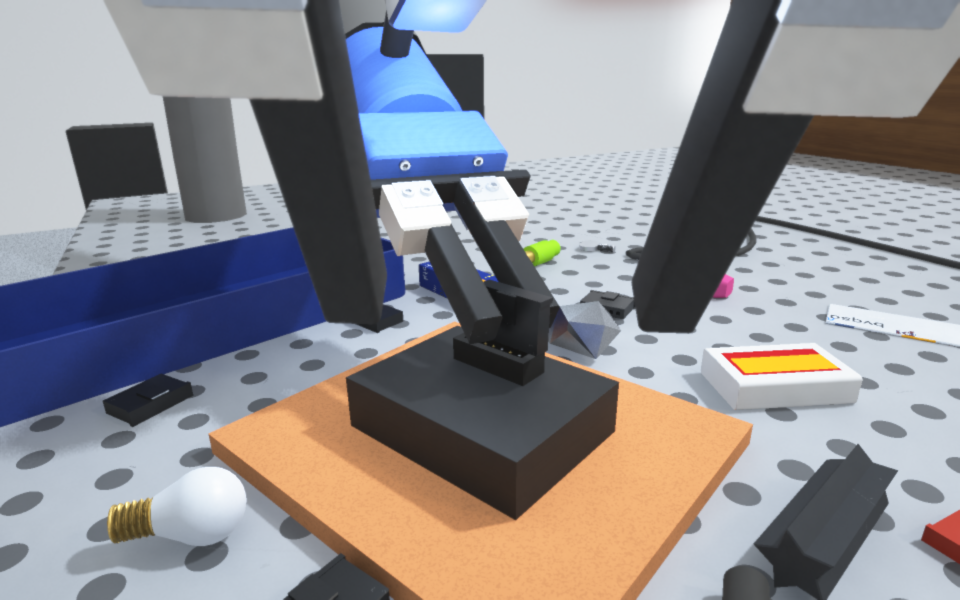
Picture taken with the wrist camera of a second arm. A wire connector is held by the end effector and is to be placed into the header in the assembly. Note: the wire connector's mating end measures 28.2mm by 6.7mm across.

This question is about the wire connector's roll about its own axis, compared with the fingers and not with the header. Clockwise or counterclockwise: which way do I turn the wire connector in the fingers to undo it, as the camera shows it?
clockwise
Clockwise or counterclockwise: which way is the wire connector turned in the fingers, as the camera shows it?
counterclockwise
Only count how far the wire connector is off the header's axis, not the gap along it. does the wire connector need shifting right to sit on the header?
no
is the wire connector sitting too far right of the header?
yes
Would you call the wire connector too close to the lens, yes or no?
Yes
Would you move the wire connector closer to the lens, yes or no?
No
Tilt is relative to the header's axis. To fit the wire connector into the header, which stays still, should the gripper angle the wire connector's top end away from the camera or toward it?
Angle the top end 2 degrees toward the camera.
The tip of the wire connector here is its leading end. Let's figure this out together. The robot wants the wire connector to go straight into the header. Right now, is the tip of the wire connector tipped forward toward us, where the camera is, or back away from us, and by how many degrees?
Forward toward us, 2 degrees.
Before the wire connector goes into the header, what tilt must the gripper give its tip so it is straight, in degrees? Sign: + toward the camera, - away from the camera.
-2°
